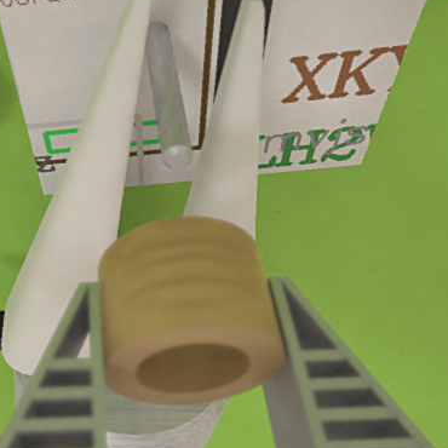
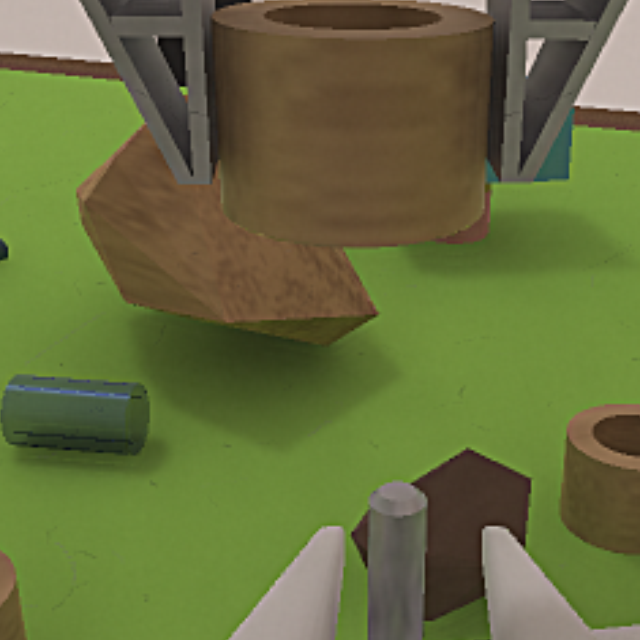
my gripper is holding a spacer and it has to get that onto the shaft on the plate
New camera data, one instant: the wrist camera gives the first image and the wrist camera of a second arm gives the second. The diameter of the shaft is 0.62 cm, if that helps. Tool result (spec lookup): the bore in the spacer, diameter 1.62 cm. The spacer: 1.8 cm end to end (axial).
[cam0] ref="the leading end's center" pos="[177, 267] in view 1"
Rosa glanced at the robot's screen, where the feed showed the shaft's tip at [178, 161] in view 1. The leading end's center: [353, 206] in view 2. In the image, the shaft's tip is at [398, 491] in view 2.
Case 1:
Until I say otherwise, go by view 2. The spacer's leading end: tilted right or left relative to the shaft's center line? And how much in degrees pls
0°

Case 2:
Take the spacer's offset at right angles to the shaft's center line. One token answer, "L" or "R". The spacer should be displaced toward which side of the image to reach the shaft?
R

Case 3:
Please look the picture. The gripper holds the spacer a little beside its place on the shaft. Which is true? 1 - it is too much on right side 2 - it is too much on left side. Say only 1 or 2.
2

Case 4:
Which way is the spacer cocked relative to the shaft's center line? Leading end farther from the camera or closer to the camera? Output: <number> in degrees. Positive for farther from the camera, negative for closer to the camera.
0

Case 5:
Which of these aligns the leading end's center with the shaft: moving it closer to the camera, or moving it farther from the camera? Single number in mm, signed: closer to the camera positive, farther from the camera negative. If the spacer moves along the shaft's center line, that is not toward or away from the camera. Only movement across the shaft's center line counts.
5.0

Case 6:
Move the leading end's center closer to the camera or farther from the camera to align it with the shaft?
closer
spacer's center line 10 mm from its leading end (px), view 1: [185, 321]
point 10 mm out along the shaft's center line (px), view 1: [184, 198]
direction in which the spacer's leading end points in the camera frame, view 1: [-0.04, -0.82, 0.57]
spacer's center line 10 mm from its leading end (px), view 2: [353, 103]
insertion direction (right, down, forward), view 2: [-0.02, 0.90, 0.44]
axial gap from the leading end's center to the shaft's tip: 29.6 mm
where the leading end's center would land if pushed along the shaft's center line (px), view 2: [354, 466]
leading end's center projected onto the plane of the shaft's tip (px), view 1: [158, 141]

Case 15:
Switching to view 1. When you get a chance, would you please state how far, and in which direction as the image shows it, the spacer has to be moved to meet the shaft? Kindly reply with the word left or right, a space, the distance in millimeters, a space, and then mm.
right 3.1 mm

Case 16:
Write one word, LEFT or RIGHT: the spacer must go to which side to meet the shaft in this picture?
RIGHT
